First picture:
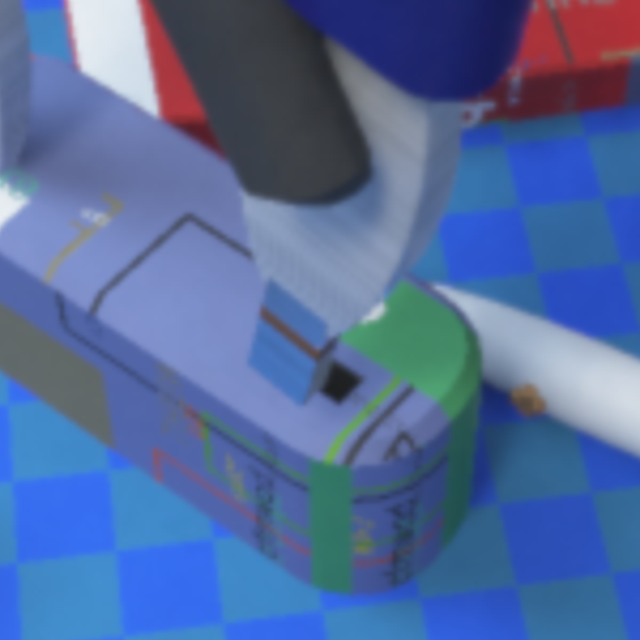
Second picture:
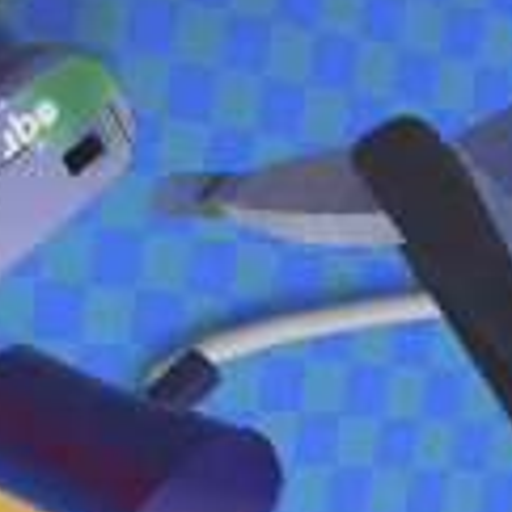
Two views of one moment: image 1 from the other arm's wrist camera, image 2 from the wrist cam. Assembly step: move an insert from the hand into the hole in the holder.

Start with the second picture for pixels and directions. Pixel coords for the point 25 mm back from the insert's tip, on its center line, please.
(316, 193)
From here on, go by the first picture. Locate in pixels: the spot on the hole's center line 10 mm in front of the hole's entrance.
(322, 302)
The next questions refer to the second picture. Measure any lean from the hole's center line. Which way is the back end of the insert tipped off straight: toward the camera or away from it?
The back end is tipped away from the camera.
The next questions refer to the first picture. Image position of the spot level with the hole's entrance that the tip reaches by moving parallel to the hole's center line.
(288, 443)
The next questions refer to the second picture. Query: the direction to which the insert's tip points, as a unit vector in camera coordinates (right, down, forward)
[-0.62, 0.00, 0.78]
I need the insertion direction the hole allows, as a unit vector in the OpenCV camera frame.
[-0.45, -0.11, 0.89]
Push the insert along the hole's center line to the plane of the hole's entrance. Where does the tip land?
(121, 187)
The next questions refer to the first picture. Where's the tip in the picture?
(285, 374)
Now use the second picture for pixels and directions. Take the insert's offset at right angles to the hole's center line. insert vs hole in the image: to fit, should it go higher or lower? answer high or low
high
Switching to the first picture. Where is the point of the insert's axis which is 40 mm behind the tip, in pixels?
(364, 104)
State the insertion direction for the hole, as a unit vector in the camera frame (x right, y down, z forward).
[-0.04, 0.59, 0.81]
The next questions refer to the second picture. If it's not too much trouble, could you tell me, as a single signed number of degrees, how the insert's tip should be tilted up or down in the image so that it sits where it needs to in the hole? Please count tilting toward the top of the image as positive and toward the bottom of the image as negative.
+7°
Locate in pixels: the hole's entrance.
(83, 153)
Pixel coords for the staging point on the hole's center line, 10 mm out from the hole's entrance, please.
(124, 159)
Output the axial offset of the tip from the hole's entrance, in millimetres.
9.9 mm
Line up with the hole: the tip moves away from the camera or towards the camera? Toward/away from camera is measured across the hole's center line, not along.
towards
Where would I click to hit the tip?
(162, 194)
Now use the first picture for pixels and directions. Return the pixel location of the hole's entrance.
(323, 373)
